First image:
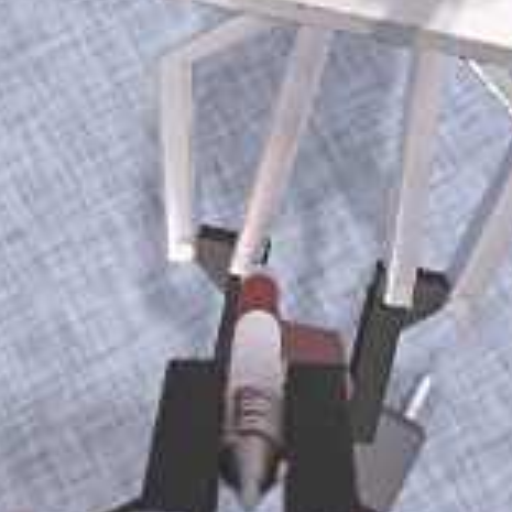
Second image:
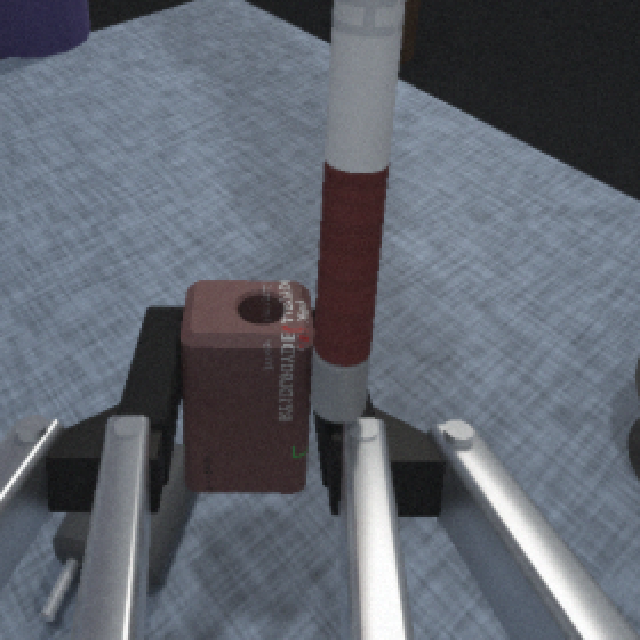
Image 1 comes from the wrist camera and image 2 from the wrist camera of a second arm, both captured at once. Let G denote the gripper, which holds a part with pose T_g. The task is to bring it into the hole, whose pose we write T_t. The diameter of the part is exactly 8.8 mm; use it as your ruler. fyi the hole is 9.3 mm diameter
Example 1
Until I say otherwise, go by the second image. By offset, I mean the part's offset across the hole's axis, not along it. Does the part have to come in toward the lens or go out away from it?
out
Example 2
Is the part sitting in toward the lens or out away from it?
in
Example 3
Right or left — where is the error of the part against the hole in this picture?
Right
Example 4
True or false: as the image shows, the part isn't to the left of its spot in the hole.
True
